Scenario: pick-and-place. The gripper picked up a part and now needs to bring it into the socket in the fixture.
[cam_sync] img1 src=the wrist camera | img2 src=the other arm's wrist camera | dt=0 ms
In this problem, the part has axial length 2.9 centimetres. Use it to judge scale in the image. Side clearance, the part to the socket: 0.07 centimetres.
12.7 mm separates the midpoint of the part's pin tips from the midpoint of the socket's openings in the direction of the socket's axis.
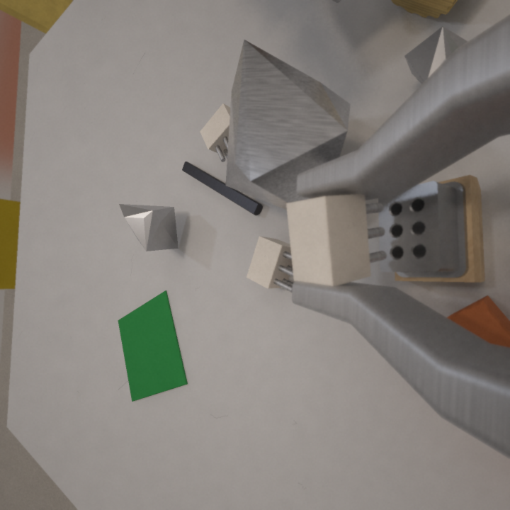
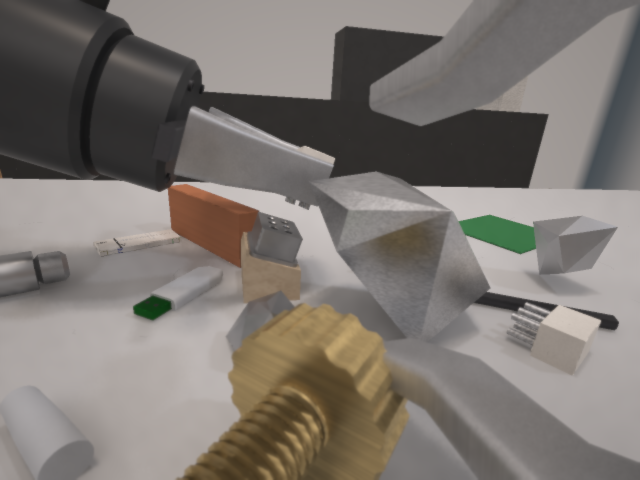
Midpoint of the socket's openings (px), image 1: [406, 229]
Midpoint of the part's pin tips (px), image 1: [370, 232]
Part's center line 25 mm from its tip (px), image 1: [317, 240]
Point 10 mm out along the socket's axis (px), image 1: [389, 226]
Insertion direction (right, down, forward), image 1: [0.83, 0.04, 0.55]
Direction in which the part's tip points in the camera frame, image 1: [0.84, -0.14, 0.53]
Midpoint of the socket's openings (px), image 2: [279, 224]
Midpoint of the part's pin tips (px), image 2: [296, 205]
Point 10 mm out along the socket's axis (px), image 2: [285, 207]
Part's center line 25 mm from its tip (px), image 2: [312, 160]
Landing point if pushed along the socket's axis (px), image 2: [288, 226]
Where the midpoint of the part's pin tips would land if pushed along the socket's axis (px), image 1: [392, 234]
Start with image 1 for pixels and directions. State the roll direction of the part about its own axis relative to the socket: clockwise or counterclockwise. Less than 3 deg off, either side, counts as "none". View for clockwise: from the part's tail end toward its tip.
Clockwise
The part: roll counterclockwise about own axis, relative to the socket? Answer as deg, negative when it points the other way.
-4.3
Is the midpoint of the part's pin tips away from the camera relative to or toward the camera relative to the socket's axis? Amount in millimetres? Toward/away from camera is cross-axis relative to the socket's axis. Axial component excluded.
Away, 5 mm
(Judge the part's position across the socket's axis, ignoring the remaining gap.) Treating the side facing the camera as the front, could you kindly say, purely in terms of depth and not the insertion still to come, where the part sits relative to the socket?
Behind it
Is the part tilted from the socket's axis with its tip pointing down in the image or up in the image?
Up
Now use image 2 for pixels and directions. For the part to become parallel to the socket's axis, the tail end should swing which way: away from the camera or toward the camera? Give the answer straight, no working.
Toward
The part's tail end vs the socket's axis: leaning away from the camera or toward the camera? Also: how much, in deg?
Away, 10.5 deg
